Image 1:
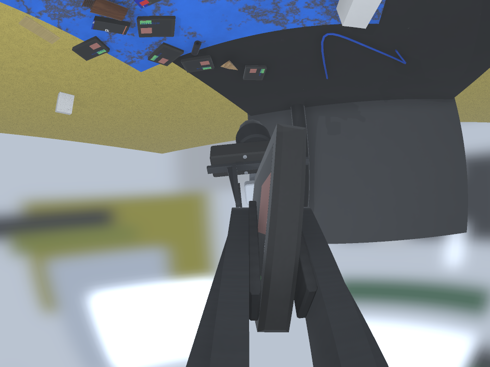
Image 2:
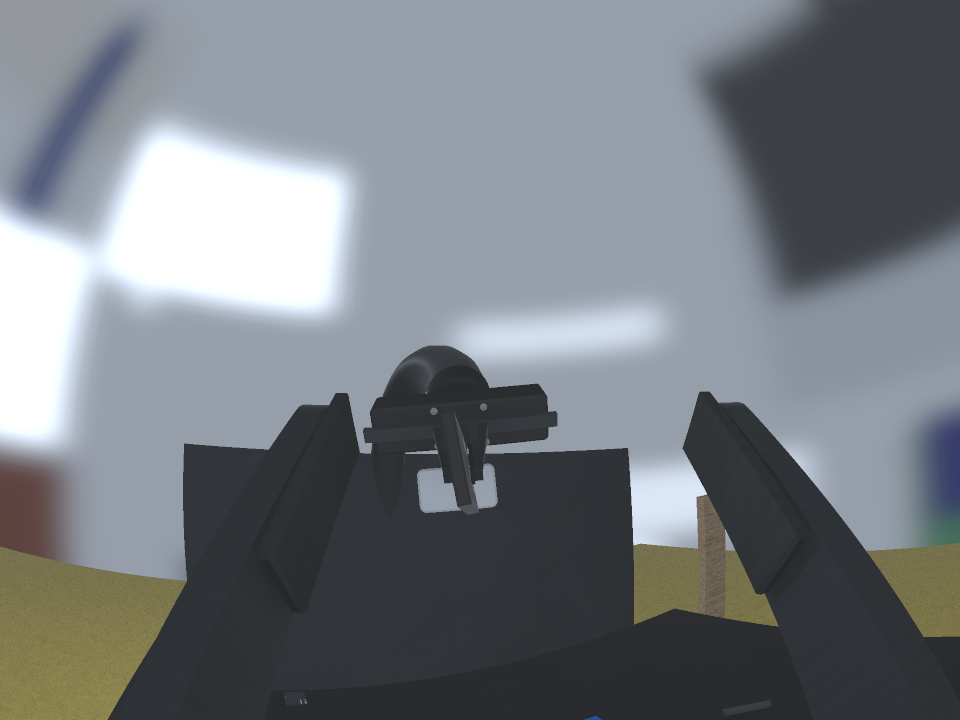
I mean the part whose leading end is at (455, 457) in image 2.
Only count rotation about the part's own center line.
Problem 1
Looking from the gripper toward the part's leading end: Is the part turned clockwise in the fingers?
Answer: yes
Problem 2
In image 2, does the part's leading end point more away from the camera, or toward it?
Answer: toward
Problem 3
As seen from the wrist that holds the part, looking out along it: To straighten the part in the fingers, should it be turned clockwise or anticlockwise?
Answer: anticlockwise
